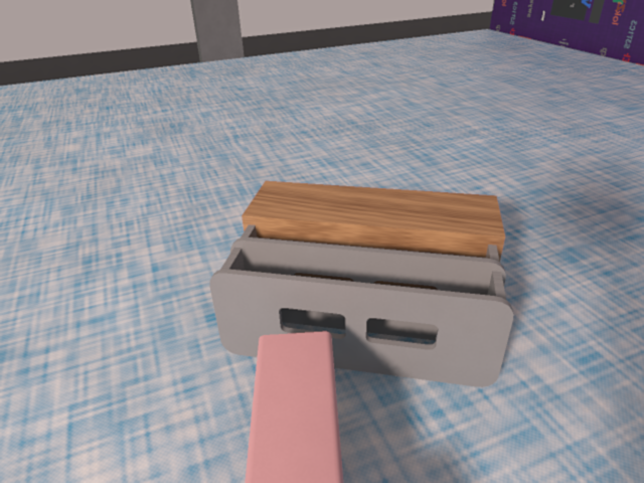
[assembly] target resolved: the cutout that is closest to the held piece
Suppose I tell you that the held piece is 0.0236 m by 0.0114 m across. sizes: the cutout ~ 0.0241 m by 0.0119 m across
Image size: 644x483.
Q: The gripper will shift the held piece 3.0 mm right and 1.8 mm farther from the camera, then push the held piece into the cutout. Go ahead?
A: No. Tilt the held piece's rear end 13° left and 4° farther from the camera, pivoting on its leading end. Then make that move, and slide it straight in.
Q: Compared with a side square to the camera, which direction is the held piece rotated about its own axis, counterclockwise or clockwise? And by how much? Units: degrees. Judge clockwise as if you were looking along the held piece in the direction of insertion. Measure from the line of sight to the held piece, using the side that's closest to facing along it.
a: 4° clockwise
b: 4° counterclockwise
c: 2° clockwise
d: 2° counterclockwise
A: b
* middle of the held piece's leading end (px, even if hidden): (296, 344)
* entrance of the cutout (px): (312, 323)
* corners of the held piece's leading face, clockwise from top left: (260, 335), (329, 331), (330, 353), (263, 357)
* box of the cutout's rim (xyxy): [278, 306, 345, 339]
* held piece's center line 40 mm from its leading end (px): (295, 455)
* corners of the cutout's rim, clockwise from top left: (278, 306), (345, 314), (345, 339), (280, 331)
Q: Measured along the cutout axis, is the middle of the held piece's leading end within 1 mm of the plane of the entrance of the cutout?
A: no
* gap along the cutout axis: 13.6 mm
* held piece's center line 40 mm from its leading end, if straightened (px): (258, 454)
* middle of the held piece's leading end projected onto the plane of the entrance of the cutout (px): (305, 317)
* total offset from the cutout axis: 3.5 mm
